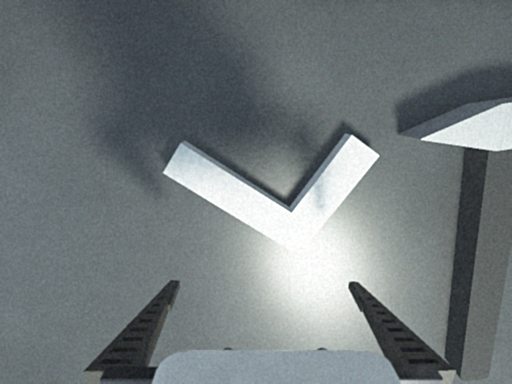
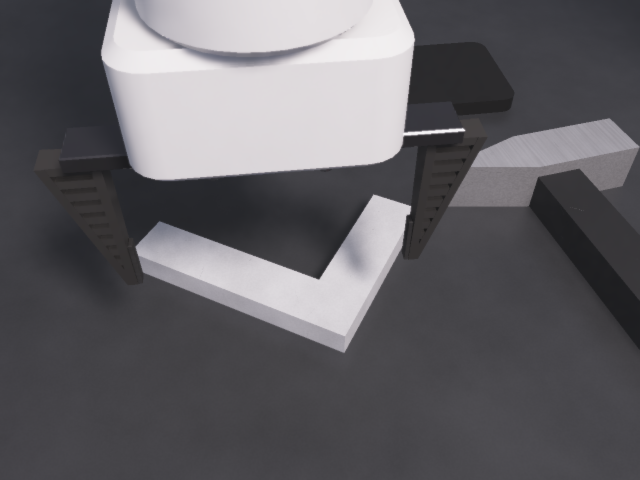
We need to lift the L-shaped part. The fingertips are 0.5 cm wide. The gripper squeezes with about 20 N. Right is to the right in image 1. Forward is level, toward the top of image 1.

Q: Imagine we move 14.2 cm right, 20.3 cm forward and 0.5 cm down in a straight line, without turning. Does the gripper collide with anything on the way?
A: No
